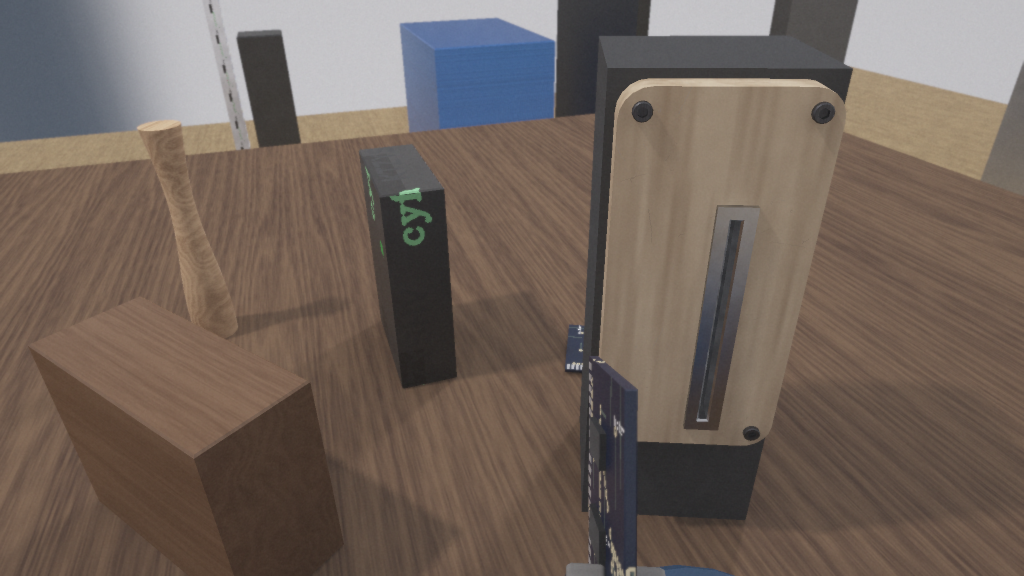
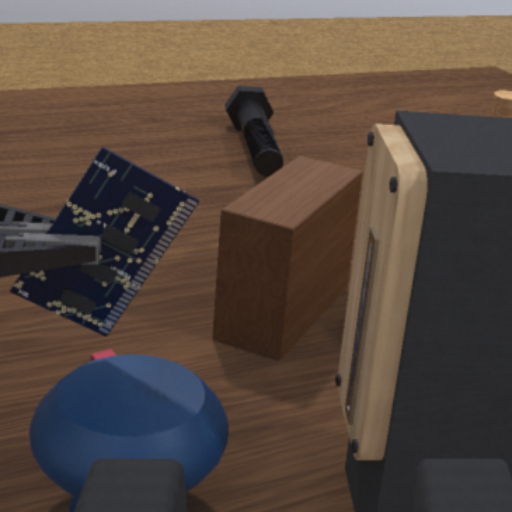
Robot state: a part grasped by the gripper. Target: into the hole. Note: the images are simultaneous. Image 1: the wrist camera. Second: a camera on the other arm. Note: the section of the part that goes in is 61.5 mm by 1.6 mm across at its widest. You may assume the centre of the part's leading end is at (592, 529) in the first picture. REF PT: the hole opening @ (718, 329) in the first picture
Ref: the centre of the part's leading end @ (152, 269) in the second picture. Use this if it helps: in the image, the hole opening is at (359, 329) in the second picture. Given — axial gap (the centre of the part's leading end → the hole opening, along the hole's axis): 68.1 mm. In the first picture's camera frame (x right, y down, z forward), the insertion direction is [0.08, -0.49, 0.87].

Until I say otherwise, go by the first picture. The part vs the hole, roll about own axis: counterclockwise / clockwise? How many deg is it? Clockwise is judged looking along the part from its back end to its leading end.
0°

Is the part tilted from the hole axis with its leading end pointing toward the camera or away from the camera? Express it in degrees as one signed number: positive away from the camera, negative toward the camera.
28

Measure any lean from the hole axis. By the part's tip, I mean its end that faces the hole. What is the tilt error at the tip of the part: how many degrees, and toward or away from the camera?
28° away from the camera

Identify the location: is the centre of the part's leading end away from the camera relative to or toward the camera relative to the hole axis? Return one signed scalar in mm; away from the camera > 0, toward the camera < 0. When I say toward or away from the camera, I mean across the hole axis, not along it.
-10

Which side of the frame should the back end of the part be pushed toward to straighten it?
Left
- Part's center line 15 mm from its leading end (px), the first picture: (604, 565)
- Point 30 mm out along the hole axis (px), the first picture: (744, 402)
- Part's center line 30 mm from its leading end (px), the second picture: (74, 230)
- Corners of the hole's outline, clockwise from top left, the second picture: (370, 243), (371, 246), (348, 409), (347, 405)
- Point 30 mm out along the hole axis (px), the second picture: (268, 326)
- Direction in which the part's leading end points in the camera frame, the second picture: [0.79, 0.44, 0.42]
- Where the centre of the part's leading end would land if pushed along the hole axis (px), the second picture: (344, 277)
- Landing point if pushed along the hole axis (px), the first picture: (584, 322)
